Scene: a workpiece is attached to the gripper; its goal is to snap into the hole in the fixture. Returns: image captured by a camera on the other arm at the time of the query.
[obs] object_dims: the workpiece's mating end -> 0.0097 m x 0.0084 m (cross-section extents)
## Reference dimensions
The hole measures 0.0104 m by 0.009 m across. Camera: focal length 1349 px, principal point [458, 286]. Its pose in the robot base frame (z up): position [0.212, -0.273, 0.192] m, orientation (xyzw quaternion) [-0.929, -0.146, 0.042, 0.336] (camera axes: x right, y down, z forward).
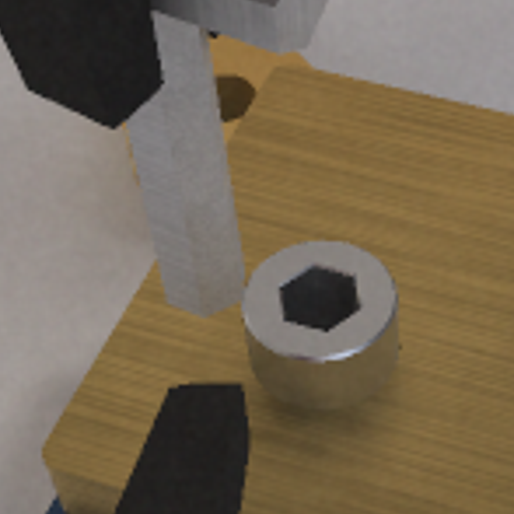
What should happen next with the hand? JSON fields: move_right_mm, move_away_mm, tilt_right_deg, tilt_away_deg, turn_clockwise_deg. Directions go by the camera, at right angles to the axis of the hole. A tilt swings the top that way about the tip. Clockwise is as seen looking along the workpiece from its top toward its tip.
{"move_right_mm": 12.8, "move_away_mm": 2.8, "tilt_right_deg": 0, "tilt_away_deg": 0, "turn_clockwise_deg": -8}
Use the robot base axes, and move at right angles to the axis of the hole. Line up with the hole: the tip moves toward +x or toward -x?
+x
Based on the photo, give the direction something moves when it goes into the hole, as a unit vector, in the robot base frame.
[0.00, 0.00, -1.00]
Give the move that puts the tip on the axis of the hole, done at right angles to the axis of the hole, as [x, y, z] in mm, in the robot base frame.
[9.8, 8.7, 0.0]
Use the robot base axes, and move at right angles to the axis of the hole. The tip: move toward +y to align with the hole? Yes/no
yes
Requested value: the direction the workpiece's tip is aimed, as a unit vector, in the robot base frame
[0.00, 0.00, -1.00]
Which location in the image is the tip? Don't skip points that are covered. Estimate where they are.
[206, 288]
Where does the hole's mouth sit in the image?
[319, 296]
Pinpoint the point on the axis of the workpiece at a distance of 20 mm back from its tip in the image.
[182, 162]
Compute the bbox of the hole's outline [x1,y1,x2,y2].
[280, 265, 359, 328]
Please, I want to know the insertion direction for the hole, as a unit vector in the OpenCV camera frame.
[-0.02, 0.64, 0.77]
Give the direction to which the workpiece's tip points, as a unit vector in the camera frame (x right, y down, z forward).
[-0.02, 0.64, 0.77]
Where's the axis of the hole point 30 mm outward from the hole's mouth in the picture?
[302, 112]
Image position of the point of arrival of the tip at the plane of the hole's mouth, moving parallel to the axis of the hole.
[215, 330]
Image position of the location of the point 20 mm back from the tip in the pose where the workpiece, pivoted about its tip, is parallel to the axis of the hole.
[182, 162]
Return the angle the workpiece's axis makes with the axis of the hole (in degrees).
0
